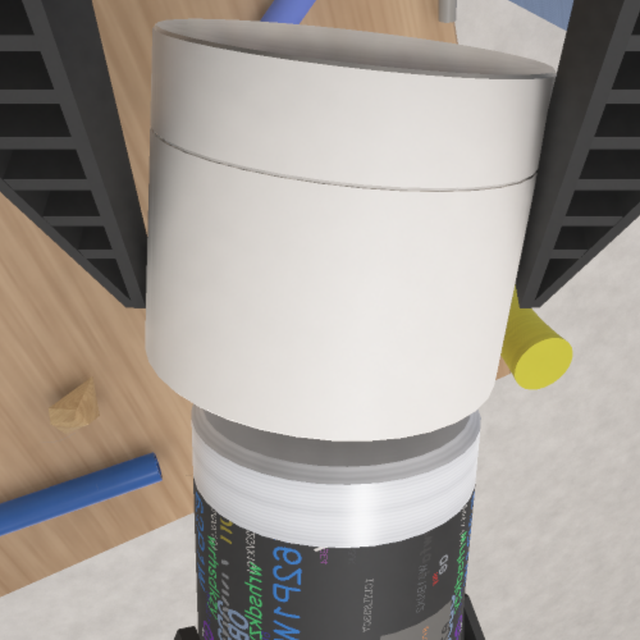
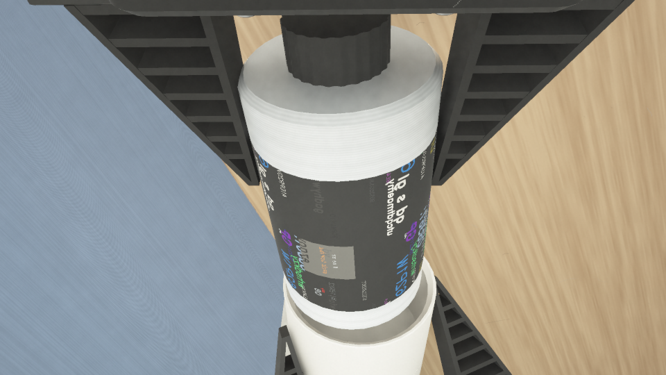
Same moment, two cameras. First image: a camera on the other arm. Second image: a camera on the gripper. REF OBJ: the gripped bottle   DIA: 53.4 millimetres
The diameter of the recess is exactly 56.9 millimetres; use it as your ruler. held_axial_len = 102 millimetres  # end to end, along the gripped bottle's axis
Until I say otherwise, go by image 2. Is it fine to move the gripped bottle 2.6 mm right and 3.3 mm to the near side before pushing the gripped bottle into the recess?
No. That move goes the wrong way. Swing the gripped bottle's tail end 3 degrees right and 5 degrees to the far side, pivoting on its leading end. Move the gripped bottle 2.6 mm right and 3.3 mm to the far side. Then slide it straight in.
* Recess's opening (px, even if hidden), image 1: (321, 348)
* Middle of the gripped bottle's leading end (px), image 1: (336, 397)
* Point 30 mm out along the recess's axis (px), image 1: (306, 484)
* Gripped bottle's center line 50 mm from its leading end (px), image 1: (329, 617)
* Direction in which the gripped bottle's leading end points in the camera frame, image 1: [0.03, -0.95, -0.32]
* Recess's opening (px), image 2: (359, 278)
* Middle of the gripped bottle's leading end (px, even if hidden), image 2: (352, 270)
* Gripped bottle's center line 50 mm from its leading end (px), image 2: (346, 176)
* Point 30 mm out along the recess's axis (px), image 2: (360, 226)
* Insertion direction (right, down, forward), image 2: [0.02, 0.78, 0.62]
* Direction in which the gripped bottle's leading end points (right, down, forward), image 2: [0.07, 0.73, 0.68]
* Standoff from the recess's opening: 8.8 mm
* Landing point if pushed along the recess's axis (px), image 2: (352, 284)
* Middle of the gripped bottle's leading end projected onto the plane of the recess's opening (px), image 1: (341, 354)
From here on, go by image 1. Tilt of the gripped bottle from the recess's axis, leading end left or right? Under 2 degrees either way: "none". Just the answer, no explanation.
Left
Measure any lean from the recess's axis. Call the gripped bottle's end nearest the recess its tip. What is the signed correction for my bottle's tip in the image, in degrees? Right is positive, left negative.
5°
